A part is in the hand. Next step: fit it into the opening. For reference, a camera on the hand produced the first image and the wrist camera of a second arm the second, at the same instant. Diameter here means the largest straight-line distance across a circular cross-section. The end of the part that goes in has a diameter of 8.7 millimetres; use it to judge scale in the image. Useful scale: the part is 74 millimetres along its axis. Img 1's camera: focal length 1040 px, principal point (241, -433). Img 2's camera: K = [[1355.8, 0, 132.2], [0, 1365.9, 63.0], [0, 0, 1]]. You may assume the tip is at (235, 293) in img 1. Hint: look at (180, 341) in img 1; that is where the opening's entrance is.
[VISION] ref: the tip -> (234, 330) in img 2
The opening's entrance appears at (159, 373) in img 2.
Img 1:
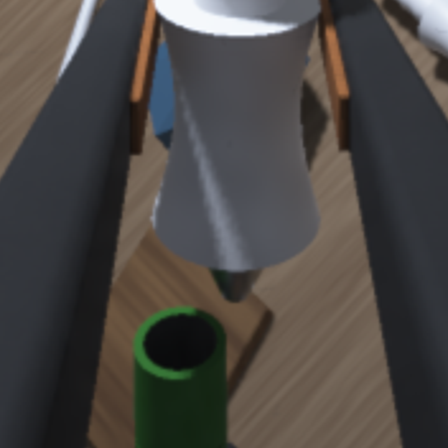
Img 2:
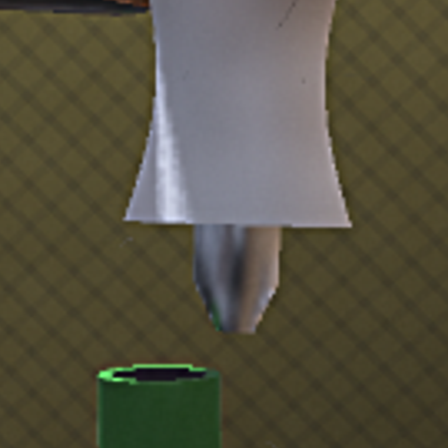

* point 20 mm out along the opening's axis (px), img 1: (178, 195)
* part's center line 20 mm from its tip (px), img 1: (237, 145)
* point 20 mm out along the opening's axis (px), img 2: (156, 176)
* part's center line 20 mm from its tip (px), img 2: (239, 131)
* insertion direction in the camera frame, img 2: [0.01, 1.00, -0.09]
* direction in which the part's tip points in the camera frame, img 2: [-0.03, 0.99, -0.11]
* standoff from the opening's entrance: 4.4 mm
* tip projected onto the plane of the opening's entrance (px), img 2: (235, 375)
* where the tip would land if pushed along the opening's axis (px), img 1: (235, 324)

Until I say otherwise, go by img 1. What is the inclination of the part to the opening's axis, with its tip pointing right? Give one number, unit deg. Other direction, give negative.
-1

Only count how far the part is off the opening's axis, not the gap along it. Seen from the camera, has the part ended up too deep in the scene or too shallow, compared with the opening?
Too deep

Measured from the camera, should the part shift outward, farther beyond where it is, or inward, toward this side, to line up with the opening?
Inward

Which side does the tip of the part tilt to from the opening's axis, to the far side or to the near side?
near side

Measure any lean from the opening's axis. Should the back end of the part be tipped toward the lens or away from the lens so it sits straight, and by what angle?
Toward the lens, 2°

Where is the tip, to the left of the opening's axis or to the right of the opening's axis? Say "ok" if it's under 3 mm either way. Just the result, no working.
right

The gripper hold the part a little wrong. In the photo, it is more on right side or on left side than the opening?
Right side
